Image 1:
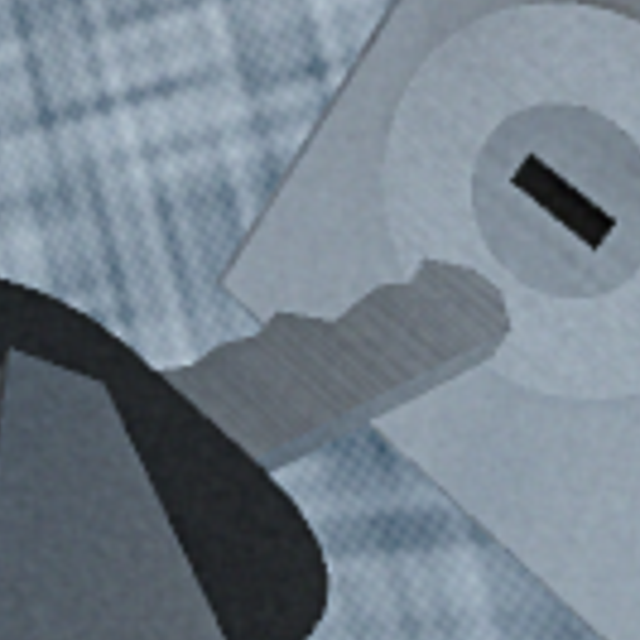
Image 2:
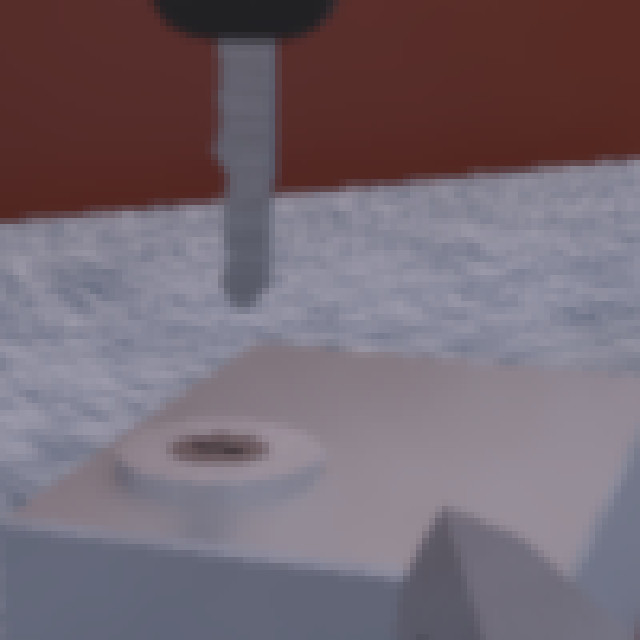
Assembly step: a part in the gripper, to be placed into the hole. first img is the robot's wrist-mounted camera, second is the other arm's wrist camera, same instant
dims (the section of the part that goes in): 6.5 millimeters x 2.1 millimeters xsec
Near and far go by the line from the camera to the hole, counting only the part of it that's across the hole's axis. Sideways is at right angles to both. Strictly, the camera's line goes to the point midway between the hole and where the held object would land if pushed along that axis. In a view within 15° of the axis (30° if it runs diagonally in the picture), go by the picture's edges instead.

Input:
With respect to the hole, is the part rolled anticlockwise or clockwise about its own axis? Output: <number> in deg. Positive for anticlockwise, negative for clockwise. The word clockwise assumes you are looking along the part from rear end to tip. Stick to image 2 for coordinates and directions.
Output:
2

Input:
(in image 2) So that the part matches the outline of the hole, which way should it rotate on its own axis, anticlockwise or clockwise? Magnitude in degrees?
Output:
2 deg clockwise

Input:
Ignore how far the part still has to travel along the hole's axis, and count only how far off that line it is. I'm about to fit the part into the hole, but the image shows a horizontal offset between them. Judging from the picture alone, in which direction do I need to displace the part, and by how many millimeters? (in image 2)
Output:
Left, 3.1 mm.

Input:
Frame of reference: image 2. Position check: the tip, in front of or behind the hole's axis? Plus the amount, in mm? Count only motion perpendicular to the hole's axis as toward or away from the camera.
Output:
1.2 mm in front

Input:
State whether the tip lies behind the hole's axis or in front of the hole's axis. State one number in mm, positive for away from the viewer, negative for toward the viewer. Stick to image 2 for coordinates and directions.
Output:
-1.2
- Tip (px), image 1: (478, 293)
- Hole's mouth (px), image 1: (563, 200)
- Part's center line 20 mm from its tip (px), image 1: (298, 376)
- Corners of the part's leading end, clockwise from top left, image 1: (473, 268), (501, 290), (483, 319), (455, 297)
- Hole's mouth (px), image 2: (218, 449)
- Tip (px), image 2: (243, 306)
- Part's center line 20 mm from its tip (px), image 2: (243, 135)
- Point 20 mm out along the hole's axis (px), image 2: (217, 288)
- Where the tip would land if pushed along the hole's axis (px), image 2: (243, 452)
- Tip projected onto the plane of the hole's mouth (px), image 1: (603, 236)

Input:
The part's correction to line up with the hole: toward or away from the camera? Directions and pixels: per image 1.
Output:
Away
